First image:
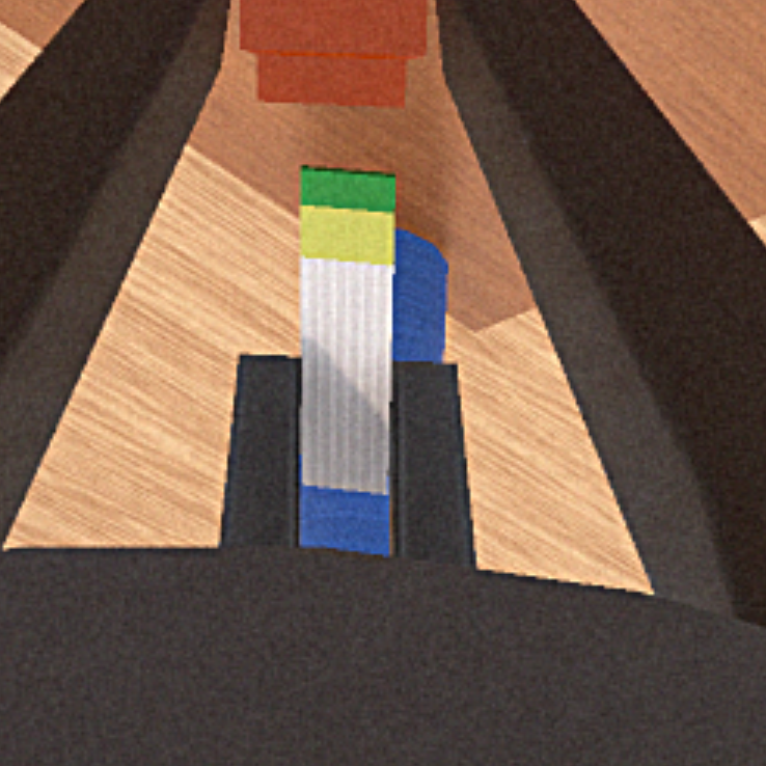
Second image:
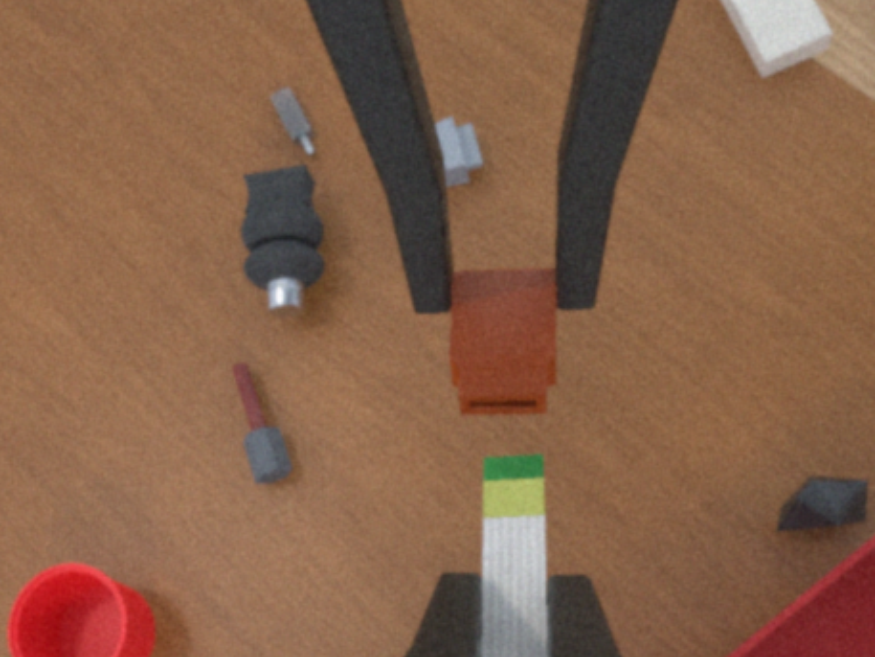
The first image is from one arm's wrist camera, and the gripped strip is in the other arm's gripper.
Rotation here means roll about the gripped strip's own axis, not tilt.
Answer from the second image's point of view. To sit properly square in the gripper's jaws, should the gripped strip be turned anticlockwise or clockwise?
clockwise

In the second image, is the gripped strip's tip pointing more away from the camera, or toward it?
away
